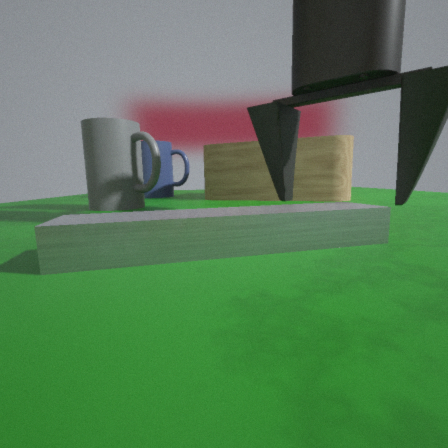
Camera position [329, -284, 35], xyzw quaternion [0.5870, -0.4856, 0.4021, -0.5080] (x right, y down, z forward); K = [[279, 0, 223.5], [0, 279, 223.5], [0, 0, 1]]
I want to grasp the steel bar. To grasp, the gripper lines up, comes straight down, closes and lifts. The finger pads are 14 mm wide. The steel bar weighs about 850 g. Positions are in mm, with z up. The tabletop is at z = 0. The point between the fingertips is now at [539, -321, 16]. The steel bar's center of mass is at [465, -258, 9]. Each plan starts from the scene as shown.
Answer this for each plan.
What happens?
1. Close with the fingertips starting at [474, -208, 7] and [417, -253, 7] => It swings in the fingers, since they grip too far from its center of mass.
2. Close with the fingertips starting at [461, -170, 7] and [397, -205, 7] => It swings in the fingers, since they grip too far from its center of mass.
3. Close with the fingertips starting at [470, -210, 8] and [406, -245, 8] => It swings in the fingers, since they grip too far from its center of mass.
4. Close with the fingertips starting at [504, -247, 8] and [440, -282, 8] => It's held firmly, and lifts cleanly.
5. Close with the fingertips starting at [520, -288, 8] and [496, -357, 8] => It slips out as the fingers close.
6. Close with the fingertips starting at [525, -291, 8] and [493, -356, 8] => It slips out as the fingers close.
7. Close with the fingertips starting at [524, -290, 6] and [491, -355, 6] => It slips out as the fingers close.
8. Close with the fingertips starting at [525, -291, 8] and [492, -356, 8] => It slips out as the fingers close.
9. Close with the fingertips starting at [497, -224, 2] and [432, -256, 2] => It's held firmly, and lifts cleanly.
